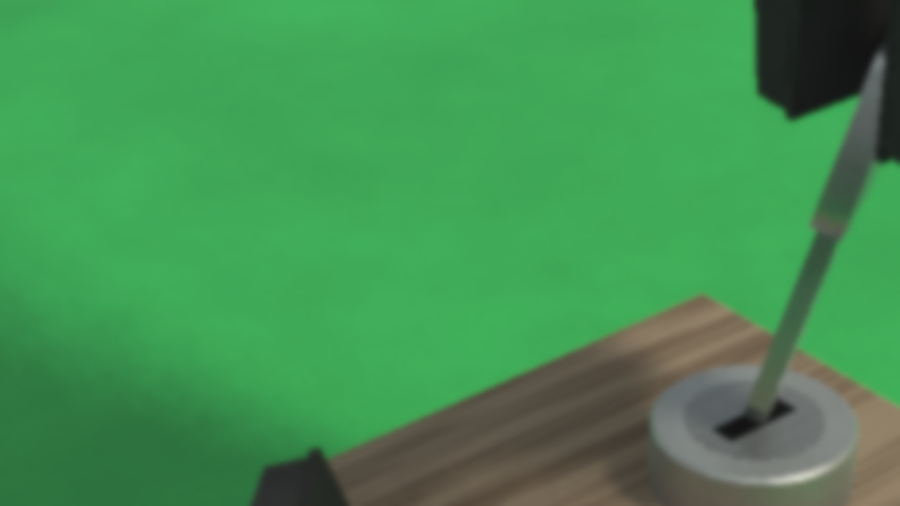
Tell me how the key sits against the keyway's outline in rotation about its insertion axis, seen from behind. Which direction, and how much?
Counterclockwise, 31 degrees

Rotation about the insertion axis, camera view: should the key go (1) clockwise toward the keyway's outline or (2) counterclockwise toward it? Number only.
1

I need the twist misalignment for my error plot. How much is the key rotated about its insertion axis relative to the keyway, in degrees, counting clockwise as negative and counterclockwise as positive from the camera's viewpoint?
31°

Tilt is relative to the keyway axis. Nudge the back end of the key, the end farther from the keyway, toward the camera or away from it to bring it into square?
Toward the camera

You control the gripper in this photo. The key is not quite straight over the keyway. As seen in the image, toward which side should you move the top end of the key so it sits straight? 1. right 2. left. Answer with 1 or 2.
2

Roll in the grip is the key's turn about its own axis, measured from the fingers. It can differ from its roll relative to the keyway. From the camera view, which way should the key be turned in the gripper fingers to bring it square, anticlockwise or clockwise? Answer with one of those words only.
clockwise

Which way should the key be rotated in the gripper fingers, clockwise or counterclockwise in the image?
Clockwise

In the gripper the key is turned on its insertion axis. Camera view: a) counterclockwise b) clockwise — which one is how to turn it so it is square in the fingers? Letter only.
b
